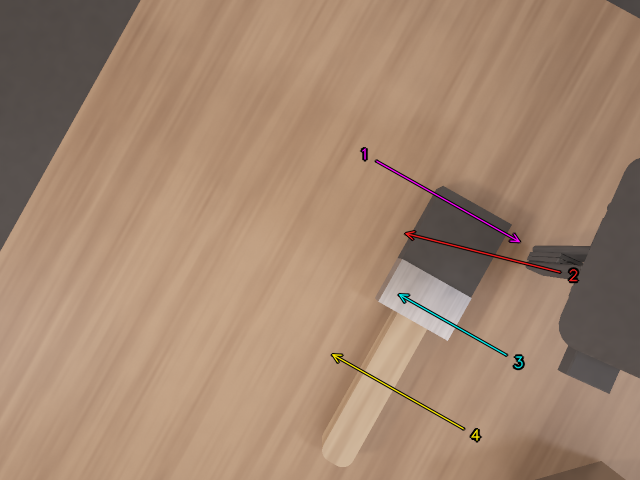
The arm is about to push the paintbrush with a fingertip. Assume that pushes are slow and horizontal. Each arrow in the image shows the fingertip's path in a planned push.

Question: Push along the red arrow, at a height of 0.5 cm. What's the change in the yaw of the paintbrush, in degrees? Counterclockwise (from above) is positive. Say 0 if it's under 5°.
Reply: 31
